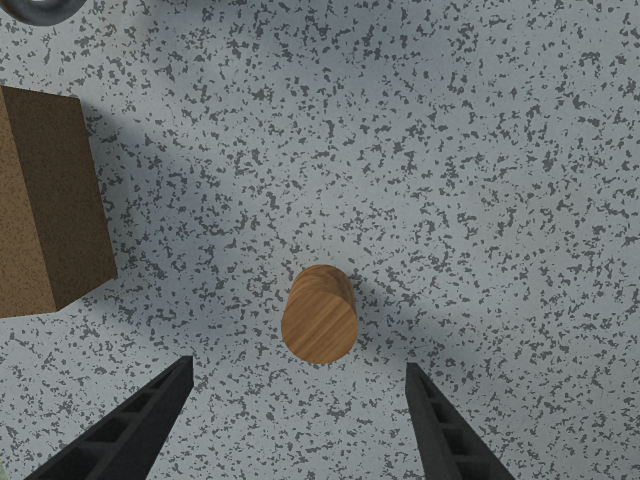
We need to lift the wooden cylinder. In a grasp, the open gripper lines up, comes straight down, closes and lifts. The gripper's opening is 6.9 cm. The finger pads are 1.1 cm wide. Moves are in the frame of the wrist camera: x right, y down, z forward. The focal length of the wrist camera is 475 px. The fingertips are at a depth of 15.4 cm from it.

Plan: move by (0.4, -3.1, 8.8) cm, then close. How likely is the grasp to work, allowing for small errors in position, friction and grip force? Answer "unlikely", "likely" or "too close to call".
unlikely
